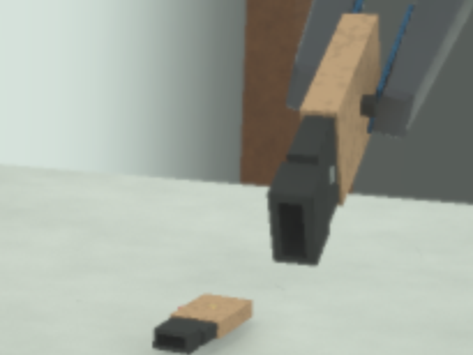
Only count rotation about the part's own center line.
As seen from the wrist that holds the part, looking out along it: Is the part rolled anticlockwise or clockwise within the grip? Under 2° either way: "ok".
Clockwise

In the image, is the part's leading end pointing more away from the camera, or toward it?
Toward

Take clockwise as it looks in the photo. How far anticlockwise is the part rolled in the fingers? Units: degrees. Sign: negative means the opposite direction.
14

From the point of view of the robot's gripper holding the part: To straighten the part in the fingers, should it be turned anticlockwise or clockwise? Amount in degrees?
Anticlockwise, 14°
